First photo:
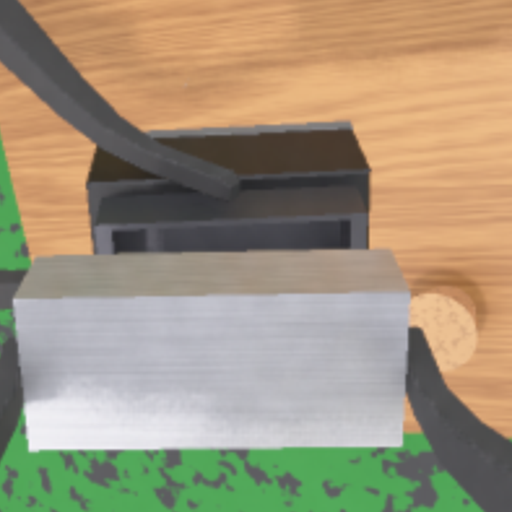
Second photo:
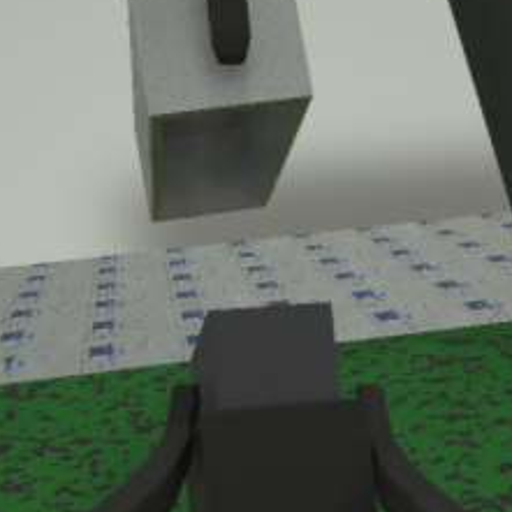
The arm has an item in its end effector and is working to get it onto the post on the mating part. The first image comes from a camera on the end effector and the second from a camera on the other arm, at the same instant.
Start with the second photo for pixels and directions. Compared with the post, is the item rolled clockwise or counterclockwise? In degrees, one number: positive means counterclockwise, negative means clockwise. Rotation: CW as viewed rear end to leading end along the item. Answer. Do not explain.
-1
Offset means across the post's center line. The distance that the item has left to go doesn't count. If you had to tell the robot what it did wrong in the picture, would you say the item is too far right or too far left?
I'd say it's too far left.
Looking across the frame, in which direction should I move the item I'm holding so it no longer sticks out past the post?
To the right.
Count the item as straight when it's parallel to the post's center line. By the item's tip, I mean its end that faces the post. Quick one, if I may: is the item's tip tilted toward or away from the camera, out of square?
Away
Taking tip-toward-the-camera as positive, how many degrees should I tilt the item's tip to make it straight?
2 degrees
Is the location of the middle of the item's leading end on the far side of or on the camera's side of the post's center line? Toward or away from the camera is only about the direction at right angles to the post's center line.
camera's side
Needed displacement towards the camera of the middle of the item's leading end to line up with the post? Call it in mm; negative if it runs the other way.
-3.8
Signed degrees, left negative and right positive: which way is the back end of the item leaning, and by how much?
-5°
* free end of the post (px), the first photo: (232, 266)
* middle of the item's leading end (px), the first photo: (213, 323)
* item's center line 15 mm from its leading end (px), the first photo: (212, 365)
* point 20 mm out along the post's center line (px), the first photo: (235, 318)
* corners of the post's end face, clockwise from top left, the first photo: (94, 225), (367, 213), (364, 305), (103, 317)
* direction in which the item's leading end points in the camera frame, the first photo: [0.04, -0.39, 0.92]
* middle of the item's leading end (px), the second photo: (219, 170)
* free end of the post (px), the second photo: (250, 335)
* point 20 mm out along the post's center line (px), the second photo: (238, 216)
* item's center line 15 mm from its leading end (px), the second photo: (203, 81)
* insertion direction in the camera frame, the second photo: [0.10, 0.99, -0.08]
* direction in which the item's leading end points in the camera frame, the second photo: [0.18, 0.98, -0.05]
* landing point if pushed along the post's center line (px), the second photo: (235, 333)
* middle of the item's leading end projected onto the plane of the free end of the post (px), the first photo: (211, 252)
